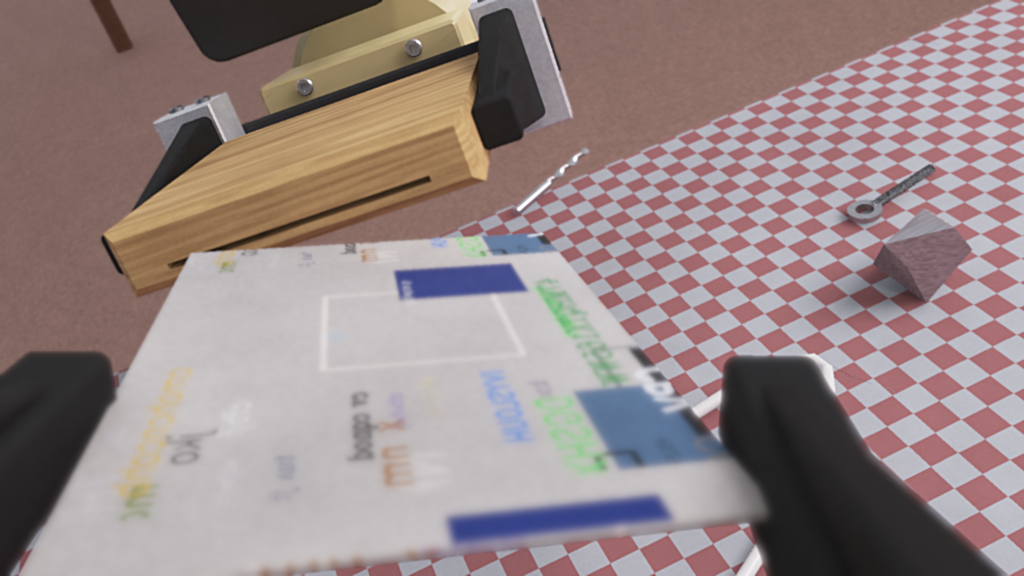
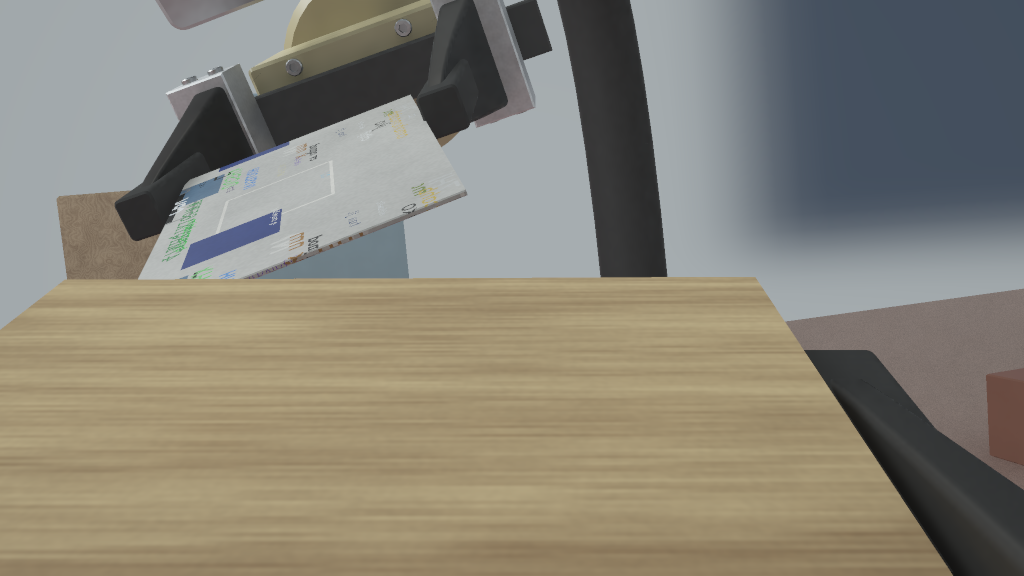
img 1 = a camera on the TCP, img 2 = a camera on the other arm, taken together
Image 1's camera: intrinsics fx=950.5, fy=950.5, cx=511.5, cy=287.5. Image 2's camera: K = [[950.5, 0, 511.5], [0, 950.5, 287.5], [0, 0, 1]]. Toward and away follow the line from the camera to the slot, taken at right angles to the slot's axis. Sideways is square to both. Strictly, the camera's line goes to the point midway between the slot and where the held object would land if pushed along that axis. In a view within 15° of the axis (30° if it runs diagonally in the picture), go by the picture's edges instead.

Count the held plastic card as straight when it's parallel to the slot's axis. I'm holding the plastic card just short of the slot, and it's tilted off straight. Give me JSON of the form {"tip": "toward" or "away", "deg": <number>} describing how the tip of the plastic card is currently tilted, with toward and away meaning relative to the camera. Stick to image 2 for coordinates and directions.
{"tip": "toward", "deg": 5}

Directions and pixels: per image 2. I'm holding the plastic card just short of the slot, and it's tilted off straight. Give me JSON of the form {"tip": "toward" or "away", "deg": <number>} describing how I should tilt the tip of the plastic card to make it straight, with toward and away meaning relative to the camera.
{"tip": "away", "deg": 5}

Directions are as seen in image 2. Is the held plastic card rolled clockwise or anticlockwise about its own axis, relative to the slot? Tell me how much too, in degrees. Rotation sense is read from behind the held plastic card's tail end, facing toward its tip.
clockwise, 19 degrees

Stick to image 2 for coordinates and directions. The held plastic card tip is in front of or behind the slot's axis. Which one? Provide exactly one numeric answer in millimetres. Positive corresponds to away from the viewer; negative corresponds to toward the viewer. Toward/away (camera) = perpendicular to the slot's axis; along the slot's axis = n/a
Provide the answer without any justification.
+9

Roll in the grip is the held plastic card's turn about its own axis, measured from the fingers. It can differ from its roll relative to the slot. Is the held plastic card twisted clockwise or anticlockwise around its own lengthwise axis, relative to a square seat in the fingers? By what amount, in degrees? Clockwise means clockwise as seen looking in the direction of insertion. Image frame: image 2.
0 degrees

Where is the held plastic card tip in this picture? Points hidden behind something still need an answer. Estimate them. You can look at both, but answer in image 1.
x=372, y=245

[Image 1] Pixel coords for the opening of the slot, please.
x=296, y=223

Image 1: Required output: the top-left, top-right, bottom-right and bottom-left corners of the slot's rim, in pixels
x=171, y=262, x=424, y=177, x=426, y=183, x=174, y=268

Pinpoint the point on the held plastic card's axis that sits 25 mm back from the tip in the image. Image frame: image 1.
x=379, y=293

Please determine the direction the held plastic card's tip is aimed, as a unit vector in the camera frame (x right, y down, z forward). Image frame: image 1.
[-0.18, -0.30, 0.94]

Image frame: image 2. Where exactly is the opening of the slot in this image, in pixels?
x=412, y=354

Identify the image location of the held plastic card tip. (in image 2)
x=292, y=261

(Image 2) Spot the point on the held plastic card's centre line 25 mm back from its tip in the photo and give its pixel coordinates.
x=295, y=213

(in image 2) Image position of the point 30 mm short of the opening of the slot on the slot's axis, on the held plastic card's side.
x=435, y=265

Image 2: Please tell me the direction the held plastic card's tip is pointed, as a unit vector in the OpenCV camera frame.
[0.19, 0.35, -0.92]

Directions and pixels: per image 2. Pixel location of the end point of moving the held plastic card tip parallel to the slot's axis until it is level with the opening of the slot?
x=228, y=355

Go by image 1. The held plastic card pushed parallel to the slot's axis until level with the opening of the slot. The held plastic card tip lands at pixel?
x=398, y=189

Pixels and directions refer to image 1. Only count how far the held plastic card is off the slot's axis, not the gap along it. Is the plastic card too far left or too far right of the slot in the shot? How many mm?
Right, 13 mm

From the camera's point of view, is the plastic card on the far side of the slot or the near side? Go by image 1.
The near side

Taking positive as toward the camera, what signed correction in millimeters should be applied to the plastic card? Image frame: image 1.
-16 mm
